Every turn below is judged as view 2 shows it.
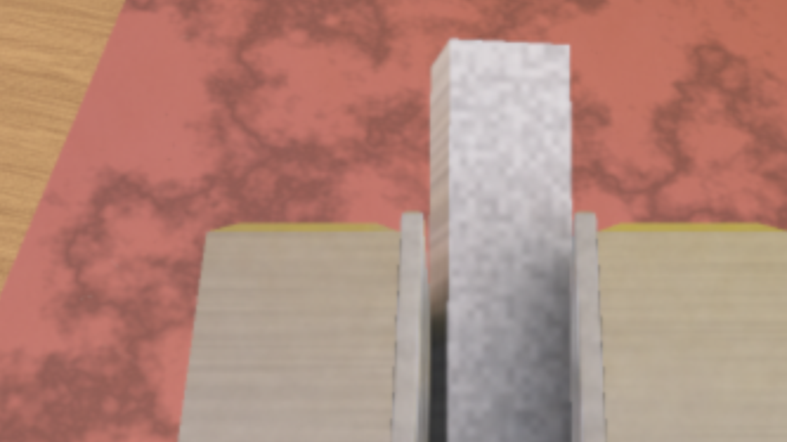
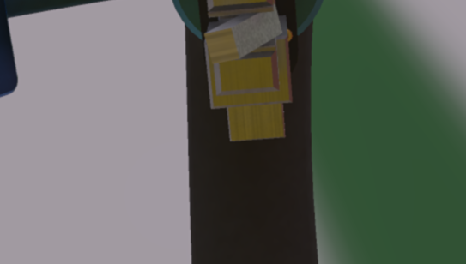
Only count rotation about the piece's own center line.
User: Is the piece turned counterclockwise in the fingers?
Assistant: yes
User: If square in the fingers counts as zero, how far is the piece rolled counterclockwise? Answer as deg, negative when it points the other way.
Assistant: 11
